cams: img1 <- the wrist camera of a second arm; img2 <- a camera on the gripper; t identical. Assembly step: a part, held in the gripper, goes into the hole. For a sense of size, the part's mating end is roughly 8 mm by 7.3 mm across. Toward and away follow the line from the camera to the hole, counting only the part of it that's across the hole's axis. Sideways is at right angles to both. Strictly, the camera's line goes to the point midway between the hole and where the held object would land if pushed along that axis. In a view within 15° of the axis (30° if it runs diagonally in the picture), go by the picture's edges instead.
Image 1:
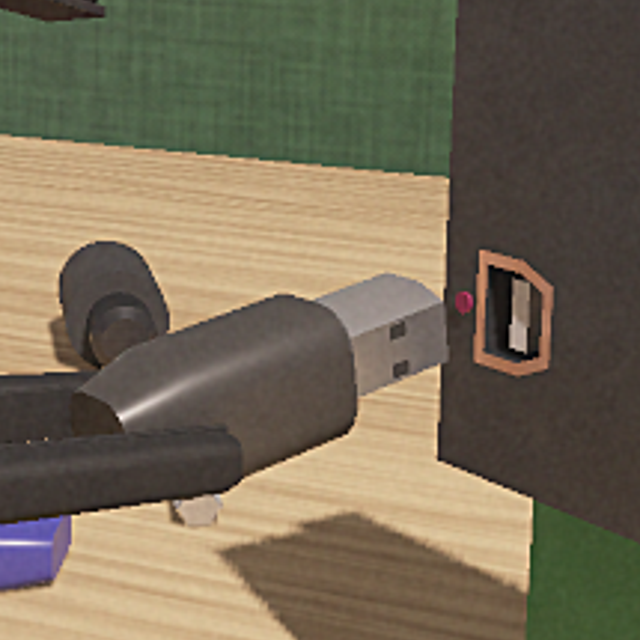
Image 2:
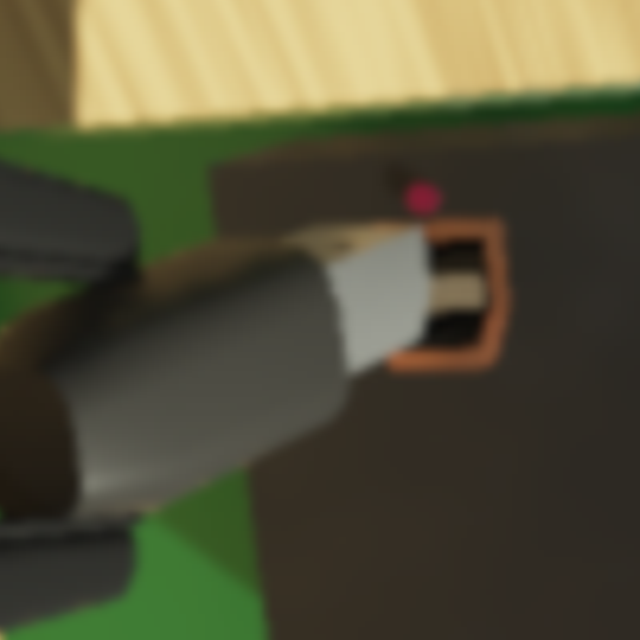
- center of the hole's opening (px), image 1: x=513, y=316
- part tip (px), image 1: x=419, y=321
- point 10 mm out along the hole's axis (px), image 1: x=426, y=330
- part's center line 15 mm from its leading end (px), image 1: x=288, y=373
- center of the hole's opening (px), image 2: x=434, y=295
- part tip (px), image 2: x=377, y=281
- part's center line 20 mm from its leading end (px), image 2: x=183, y=367
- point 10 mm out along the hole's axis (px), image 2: x=372, y=325
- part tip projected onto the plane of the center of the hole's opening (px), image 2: x=430, y=257
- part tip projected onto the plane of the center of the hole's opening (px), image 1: x=494, y=310

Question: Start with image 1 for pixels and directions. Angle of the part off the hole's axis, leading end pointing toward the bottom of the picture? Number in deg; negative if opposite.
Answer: -10

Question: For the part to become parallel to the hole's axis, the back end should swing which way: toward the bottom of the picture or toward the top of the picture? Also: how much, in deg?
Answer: 10° up

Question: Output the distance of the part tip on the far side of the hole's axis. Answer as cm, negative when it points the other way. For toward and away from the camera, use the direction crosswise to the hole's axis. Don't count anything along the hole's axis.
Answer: 0.25

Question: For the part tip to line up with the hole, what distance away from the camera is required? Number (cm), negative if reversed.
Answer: -0.25

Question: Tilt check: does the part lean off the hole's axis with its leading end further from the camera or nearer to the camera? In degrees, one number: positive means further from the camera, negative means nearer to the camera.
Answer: 0

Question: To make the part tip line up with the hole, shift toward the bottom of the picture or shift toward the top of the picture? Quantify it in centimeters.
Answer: 0.08 cm down
